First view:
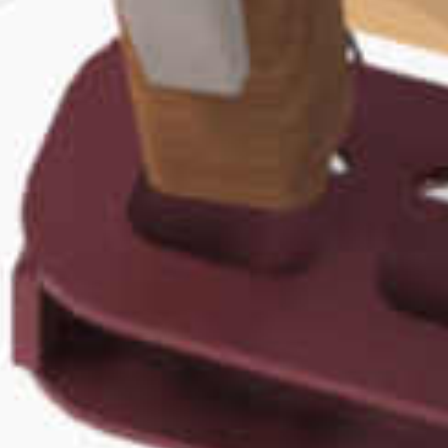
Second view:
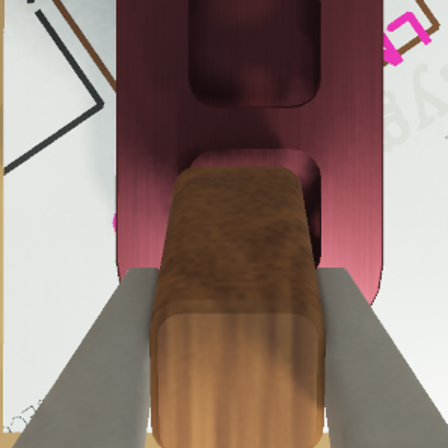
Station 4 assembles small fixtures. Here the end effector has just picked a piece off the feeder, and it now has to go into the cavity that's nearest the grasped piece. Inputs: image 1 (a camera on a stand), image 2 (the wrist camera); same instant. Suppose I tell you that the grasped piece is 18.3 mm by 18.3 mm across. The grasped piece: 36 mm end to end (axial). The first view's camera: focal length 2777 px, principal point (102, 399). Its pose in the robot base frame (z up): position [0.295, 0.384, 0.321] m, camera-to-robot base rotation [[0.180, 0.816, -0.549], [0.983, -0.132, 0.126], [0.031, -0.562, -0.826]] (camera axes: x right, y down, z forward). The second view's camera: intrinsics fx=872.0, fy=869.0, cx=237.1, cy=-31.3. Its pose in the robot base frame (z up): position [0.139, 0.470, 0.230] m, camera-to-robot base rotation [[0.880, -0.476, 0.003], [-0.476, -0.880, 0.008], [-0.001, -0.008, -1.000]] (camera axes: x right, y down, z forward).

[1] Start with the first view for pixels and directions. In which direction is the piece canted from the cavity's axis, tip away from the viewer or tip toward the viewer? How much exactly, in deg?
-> toward, 2.0°
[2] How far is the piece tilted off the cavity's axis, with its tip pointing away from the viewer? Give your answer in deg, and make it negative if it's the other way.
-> -2.0
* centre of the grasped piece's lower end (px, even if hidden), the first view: (251, 140)
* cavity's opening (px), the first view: (238, 187)
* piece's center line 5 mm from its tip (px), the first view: (246, 106)
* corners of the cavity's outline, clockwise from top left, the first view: (173, 90), (359, 140), (306, 289), (114, 235)
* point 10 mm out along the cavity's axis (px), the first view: (245, 123)
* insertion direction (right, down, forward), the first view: [-0.03, 0.56, 0.83]
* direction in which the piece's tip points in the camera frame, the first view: [0.15, 0.60, 0.78]
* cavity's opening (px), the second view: (254, 216)
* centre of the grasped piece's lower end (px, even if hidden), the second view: (237, 222)
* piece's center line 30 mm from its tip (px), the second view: (237, 348)
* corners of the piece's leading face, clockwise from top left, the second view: (180, 169), (295, 169), (293, 275), (181, 275)
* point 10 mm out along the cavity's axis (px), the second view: (255, 235)
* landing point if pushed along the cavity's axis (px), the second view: (237, 214)
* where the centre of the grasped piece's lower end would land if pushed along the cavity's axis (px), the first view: (248, 169)
